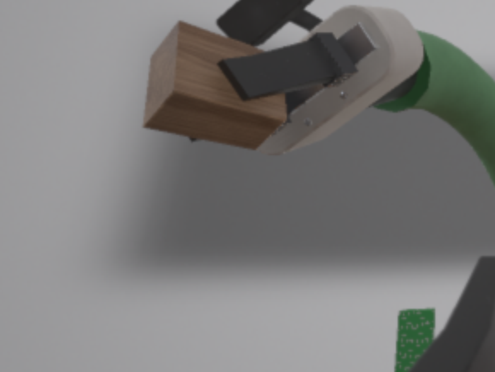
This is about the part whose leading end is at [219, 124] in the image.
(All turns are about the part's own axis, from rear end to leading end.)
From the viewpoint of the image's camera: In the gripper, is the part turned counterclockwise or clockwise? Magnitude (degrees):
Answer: 8.1 degrees counterclockwise
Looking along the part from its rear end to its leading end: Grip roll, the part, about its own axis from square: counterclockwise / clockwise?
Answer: clockwise
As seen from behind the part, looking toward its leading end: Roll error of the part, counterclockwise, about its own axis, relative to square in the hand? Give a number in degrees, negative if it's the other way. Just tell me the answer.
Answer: -8.1
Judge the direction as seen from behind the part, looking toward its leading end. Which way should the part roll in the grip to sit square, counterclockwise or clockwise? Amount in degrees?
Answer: 8.1 degrees counterclockwise
